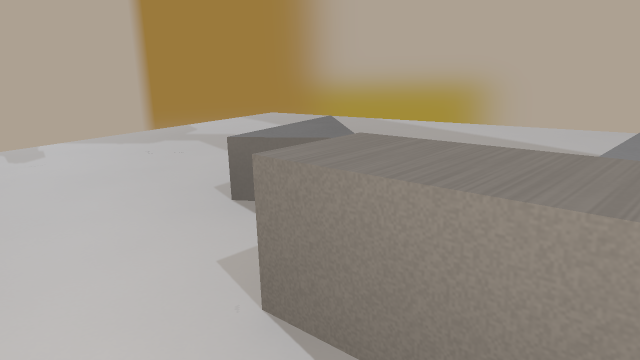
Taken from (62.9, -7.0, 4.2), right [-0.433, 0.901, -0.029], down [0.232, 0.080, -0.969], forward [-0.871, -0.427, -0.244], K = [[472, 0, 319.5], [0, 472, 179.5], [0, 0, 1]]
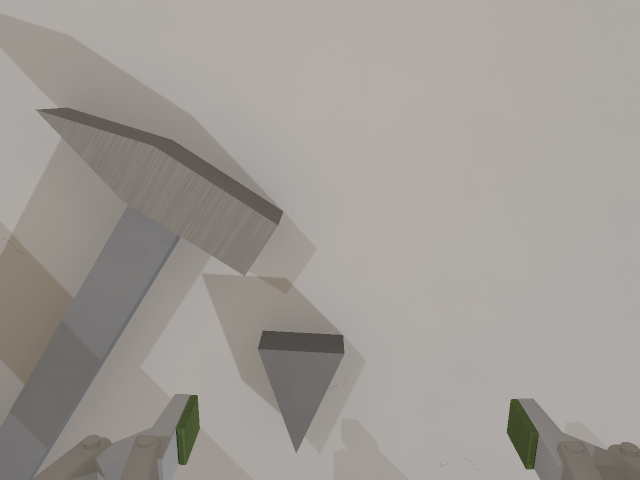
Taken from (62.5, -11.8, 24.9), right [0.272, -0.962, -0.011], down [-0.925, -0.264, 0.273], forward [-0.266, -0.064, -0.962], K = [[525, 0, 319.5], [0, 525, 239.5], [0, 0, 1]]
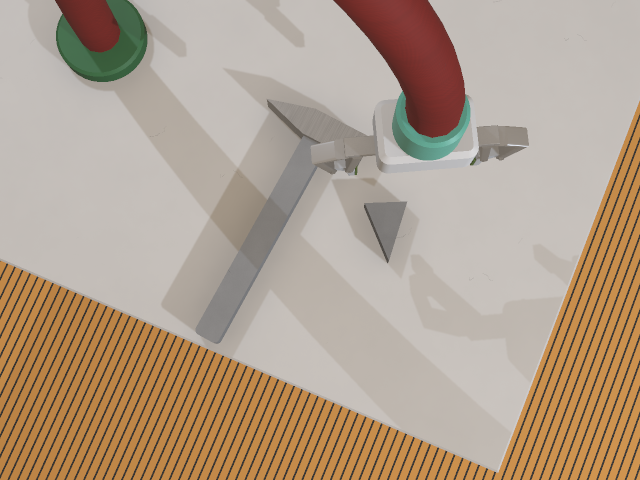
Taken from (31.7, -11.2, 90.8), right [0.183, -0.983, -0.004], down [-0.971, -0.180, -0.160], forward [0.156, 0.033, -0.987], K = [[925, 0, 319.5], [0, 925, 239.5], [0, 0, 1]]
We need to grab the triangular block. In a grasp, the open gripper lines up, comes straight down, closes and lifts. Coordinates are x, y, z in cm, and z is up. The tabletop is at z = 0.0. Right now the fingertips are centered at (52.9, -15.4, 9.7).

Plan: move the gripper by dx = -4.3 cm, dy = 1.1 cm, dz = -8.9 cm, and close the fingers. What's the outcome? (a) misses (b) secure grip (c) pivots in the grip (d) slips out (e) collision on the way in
b

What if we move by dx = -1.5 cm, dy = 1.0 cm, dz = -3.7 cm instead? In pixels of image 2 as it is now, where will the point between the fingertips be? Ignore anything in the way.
(315, 384)

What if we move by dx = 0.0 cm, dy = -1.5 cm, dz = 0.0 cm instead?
(398, 423)
